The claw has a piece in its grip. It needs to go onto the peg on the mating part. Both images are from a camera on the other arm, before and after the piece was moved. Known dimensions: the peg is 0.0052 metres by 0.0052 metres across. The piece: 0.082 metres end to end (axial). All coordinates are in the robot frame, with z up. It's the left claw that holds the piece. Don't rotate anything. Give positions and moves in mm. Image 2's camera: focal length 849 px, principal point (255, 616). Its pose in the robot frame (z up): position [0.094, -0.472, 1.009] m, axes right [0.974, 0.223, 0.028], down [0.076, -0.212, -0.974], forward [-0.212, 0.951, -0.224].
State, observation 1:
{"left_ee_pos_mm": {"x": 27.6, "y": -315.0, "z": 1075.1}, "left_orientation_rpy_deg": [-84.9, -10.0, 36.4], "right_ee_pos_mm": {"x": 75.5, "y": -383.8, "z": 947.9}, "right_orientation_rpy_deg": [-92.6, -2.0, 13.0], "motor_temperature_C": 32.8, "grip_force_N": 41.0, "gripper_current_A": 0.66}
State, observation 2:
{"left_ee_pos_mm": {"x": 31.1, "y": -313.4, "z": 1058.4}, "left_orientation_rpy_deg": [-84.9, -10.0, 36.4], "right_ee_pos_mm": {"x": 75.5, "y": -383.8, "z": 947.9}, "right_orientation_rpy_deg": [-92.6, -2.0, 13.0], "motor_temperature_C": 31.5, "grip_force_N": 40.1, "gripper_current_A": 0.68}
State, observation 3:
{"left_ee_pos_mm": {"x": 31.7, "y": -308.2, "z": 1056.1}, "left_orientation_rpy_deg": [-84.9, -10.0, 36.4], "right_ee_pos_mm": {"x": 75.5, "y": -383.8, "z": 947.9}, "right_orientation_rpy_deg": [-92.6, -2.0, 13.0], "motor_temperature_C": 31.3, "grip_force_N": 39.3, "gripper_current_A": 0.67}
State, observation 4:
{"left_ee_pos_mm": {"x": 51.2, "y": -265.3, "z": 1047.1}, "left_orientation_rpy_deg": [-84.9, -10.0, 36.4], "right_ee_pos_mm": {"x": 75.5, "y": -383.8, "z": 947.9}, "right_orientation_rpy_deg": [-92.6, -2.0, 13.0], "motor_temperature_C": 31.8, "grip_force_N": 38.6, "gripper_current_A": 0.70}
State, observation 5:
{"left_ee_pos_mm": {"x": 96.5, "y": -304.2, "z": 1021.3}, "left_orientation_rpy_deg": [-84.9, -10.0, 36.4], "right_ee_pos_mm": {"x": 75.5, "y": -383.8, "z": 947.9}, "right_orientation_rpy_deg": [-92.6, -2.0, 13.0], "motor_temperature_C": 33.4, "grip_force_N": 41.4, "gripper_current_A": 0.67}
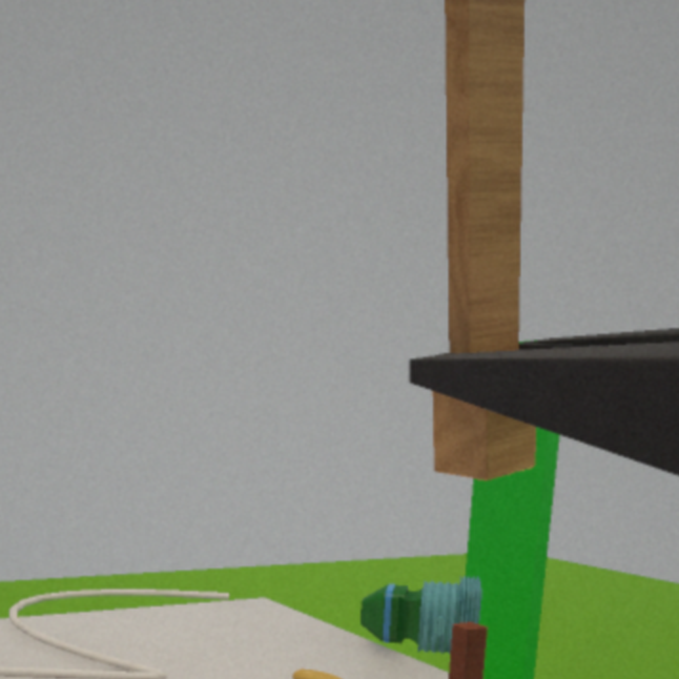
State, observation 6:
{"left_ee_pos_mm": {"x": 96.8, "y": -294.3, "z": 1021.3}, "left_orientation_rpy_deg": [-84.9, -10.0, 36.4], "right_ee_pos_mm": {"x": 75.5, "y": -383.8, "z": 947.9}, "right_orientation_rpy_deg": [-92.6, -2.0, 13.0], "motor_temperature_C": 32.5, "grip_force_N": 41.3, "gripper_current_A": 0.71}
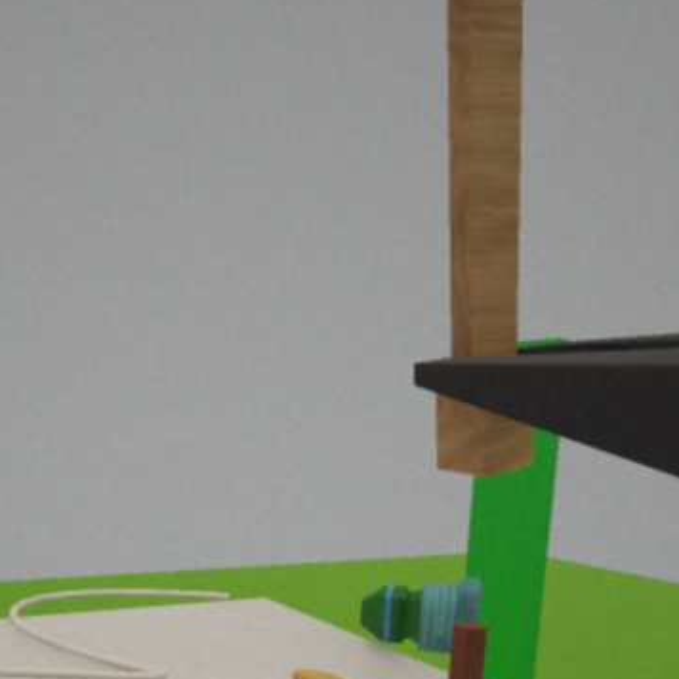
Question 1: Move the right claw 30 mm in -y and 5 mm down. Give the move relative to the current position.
{"x": 0.0, "y": -30.0, "z": -5.0}
